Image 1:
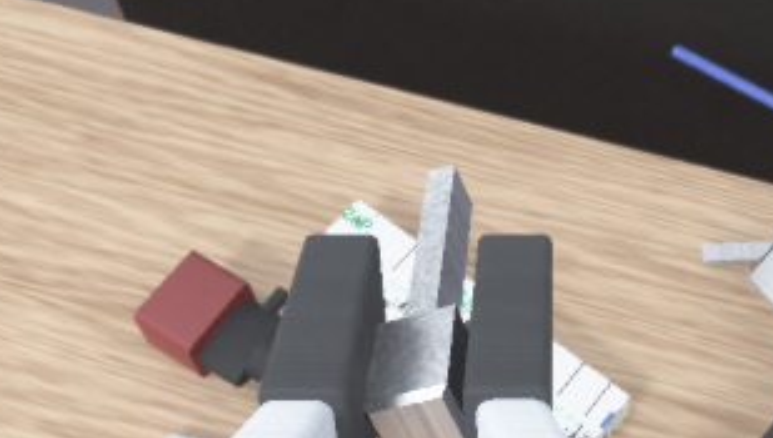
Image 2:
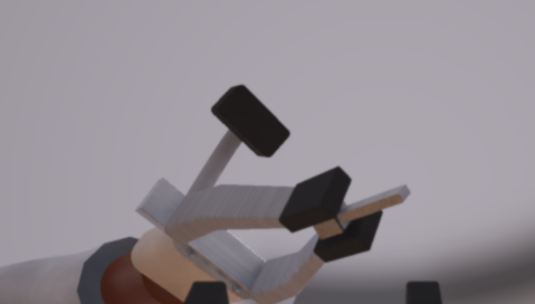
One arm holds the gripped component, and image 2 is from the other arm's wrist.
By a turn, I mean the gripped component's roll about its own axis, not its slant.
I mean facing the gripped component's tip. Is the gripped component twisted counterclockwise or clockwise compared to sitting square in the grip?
Clockwise
